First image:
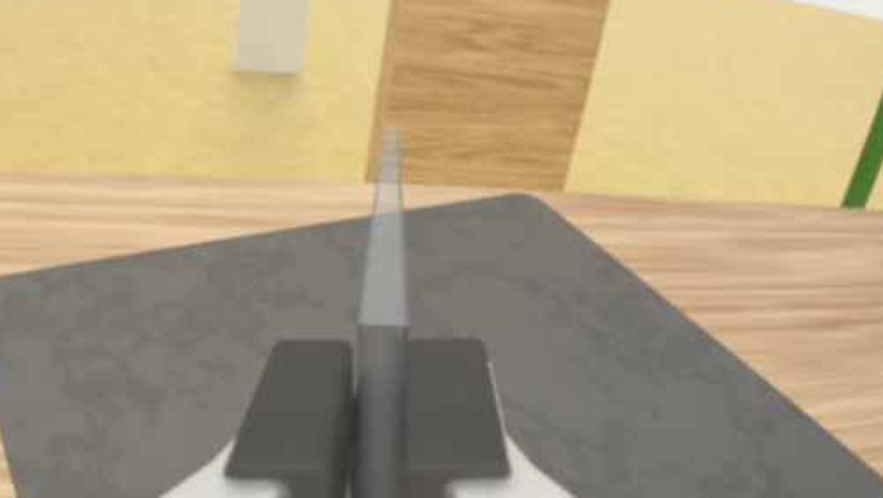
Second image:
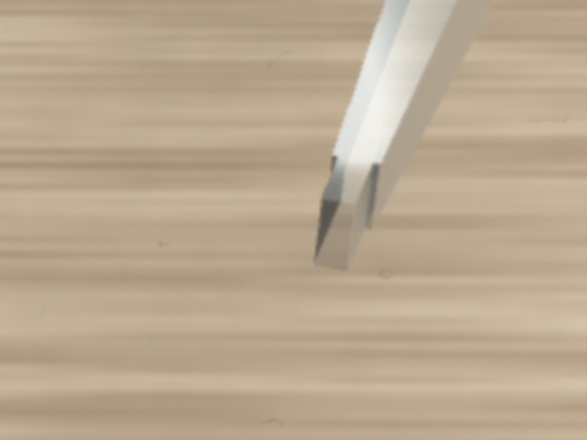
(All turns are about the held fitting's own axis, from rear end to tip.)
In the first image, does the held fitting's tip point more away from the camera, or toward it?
Away
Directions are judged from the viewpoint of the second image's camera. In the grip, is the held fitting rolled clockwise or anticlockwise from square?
Anticlockwise
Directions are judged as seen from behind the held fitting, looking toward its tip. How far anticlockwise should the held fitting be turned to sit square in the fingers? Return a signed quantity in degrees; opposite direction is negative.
4
